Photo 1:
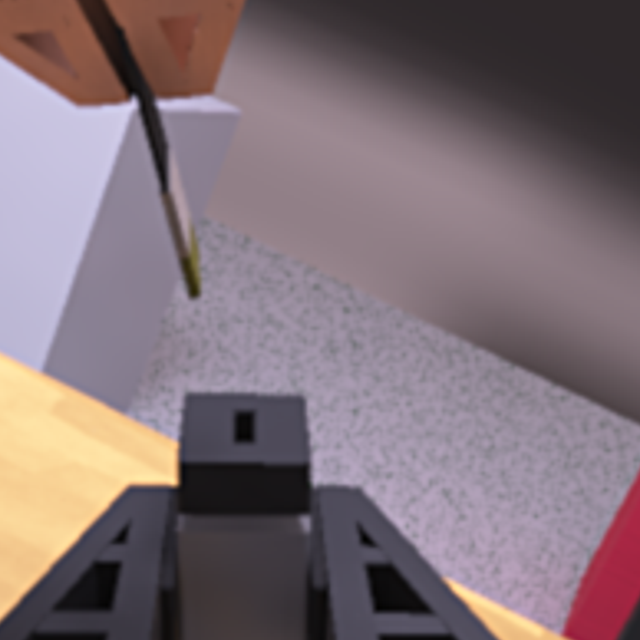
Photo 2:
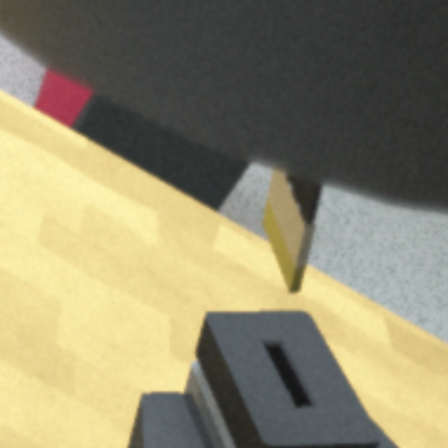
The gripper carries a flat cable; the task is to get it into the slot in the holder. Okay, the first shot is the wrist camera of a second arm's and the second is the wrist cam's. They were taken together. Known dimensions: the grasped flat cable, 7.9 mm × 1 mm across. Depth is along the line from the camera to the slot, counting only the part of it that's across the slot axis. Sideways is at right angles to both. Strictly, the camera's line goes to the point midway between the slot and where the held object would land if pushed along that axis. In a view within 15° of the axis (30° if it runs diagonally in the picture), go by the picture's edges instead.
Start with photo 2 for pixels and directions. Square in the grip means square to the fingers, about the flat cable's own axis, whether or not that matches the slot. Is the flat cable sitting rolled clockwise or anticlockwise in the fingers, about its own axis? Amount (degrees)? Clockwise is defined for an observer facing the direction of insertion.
16° anticlockwise

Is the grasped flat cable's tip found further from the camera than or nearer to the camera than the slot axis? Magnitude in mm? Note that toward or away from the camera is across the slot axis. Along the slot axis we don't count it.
2 mm nearer

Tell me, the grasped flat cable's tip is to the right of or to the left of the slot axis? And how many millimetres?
4 mm left

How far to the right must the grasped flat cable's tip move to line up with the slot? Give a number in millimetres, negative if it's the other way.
4

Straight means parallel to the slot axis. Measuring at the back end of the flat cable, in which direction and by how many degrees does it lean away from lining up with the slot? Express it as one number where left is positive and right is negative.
+2°

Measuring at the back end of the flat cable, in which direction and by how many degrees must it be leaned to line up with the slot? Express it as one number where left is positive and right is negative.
-2°

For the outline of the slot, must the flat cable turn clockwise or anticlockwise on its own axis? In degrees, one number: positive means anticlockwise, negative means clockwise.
-1

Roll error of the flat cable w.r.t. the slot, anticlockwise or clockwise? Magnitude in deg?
1° anticlockwise

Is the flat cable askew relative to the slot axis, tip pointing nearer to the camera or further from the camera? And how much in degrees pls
21° further

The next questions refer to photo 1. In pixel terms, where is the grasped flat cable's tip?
(194, 275)

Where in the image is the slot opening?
(244, 425)

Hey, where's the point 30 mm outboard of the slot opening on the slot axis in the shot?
(246, 81)

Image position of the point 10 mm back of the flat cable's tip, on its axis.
(165, 170)

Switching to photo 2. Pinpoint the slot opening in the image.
(288, 372)

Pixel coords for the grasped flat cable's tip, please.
(280, 257)

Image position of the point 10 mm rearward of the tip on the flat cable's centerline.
(295, 188)

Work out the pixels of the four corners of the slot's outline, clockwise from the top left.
(264, 343), (281, 342), (314, 404), (296, 405)

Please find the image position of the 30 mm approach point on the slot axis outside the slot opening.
(376, 105)

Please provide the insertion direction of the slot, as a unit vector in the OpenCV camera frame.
[-0.15, 0.86, 0.48]

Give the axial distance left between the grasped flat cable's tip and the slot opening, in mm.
14

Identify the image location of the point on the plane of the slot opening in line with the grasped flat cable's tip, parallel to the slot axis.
(245, 372)

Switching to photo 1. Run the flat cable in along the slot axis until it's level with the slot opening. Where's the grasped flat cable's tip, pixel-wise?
(196, 424)

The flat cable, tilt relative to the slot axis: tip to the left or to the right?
right
